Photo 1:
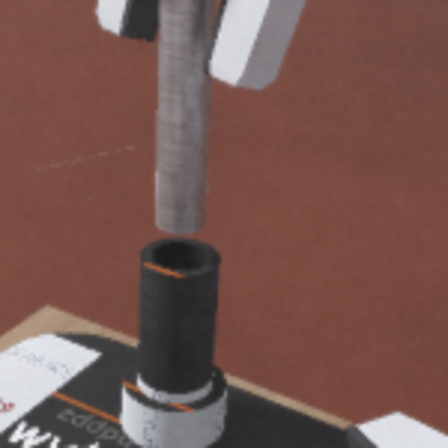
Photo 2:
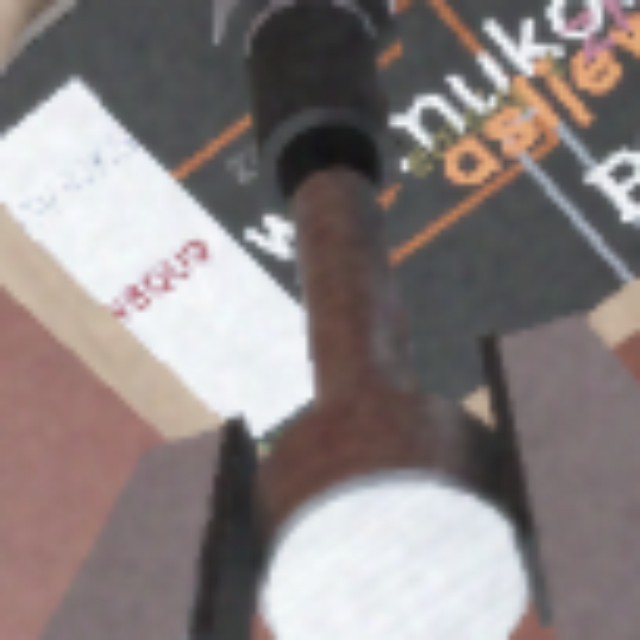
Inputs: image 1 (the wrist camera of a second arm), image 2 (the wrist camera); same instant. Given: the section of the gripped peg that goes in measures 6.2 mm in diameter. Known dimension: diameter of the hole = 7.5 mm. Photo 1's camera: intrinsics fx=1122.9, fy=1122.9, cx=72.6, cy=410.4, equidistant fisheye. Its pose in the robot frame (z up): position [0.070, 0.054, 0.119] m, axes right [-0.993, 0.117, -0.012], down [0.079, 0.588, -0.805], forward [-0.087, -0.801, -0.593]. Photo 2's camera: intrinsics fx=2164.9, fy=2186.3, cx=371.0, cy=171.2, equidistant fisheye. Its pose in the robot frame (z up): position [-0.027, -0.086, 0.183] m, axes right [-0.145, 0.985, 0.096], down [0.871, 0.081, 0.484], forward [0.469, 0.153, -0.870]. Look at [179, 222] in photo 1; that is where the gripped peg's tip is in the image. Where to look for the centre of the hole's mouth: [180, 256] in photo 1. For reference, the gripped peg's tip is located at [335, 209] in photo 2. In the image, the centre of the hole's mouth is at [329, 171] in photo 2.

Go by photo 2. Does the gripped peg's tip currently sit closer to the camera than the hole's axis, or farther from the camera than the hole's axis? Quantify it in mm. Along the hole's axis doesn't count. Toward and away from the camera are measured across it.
0 mm
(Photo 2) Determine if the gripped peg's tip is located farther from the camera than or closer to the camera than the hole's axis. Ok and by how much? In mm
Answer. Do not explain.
0 mm
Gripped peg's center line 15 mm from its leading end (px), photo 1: [184, 108]
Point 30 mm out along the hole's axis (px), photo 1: [188, 23]
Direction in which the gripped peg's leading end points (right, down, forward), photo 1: [0.01, 0.80, 0.59]
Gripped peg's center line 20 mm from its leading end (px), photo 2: [363, 378]
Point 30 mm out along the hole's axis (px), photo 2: [371, 427]
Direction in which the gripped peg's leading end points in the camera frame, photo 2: [-0.10, -0.48, 0.87]
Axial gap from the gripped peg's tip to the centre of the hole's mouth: 5 mm
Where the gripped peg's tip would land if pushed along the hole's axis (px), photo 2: [330, 174]
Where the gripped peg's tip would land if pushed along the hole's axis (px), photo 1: [178, 256]
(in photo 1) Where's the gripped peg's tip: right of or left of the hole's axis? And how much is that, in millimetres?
0 mm
